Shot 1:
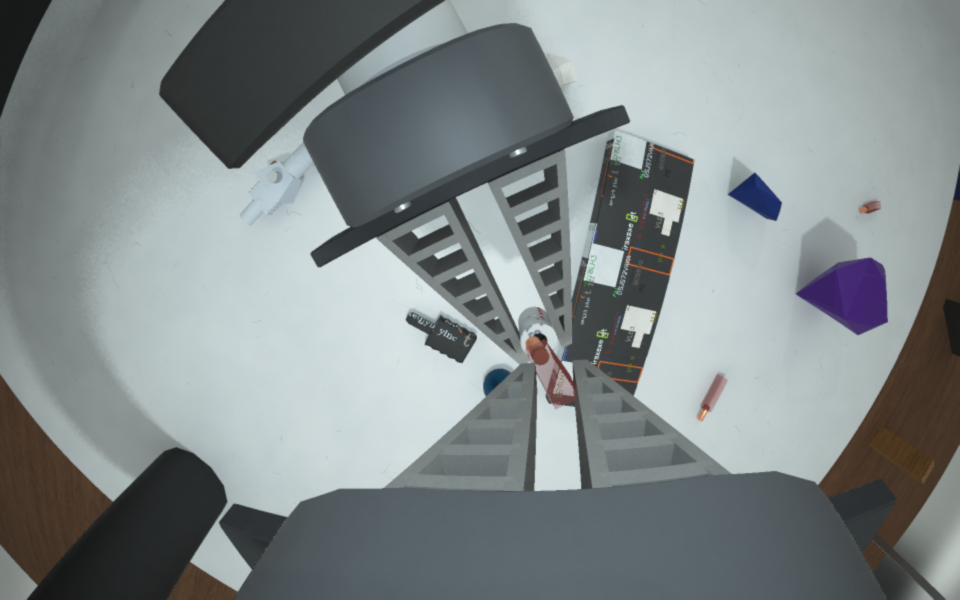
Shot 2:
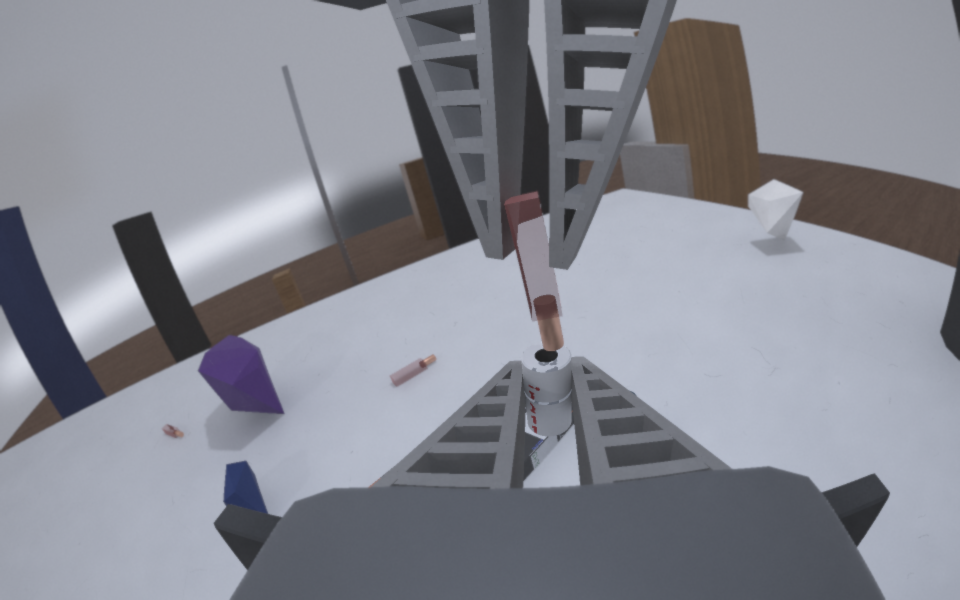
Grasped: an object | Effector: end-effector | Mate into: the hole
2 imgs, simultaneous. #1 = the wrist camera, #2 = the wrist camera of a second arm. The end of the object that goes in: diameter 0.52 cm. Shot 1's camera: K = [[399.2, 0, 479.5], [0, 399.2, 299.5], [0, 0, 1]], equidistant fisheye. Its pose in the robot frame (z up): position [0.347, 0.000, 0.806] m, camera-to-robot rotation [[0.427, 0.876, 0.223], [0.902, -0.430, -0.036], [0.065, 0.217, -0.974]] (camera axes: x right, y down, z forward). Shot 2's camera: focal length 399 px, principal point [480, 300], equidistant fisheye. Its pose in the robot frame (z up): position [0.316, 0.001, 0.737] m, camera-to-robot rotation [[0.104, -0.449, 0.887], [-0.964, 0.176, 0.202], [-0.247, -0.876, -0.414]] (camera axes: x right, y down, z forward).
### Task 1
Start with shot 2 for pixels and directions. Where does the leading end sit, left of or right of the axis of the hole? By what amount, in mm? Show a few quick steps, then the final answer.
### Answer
Leading end at [553, 345], hole at [546, 355]
Gap along the axis ≈ 3.9 mm
Pushed straight in, it lands at [554, 358]
Its miss has a component of 7.9 px right
Scale that way ≈ 4.06 px/mm
Offset = 7.9 / 4.06 = 1.9 mm
Final answer: right, 1.9 mm
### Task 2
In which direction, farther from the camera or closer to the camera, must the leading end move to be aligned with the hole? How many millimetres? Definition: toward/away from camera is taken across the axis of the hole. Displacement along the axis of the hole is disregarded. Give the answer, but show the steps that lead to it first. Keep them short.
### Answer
Shot 2: leading end at [553, 345], hole at [546, 355]
Shot 1: leading end at [532, 343], hole at [538, 341]
Let g be the gap along the axis, d the offset away from shot 2's camera, and s the offset to the right in shot 2
s ≈ 1.9 mm
In shot 2 it looks 2.2 mm out along the axis: 0.8 g + 0.6 d - 0.01 s = 2.2
In shot 1 it looks 0.1 mm out along the axis: 0.34 g + 0.93 d + 0.13 s = 0.1
Solving: g = 4.0 mm, d = -1.6 mm
Final answer: farther, 1.6 mm
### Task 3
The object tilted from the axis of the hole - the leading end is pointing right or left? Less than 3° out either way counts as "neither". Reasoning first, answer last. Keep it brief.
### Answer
Leading end at [553, 345]
30 mm back along its center line: [527, 224]
If it were straight, that would be at [545, 224]
The difference has a component of 18.0 px left
At about 4.84 px/mm, that's 18.0 / 4.84 = 3.7 mm
Its tail end leans asin(3.7 / 30) = 7° that way, so its leading end points right
Final answer: right
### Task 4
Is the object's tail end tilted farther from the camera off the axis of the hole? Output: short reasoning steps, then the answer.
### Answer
Leading end at [553, 345]
30 mm back along its center line: [527, 224]
If it were straight, that would be at [545, 224]
The difference has a component of 2.9 px farther from the camera
At about 1.5 px/mm, that's 2.9 / 1.5 = 1.9 mm
Its tail end leans asin(1.9 / 30) = 4° that way, so its leading end points closer to the camera
Final answer: yes
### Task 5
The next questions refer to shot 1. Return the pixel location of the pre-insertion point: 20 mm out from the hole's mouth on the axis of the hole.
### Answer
[544, 364]
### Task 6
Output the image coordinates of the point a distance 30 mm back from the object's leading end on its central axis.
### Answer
[556, 382]
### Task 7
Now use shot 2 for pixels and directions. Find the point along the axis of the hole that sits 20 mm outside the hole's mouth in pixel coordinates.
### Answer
[541, 282]
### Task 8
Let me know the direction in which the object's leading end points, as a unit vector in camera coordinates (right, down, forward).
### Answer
[0.25, 0.89, 0.39]
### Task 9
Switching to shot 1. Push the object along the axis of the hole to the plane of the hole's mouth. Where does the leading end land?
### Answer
[531, 339]
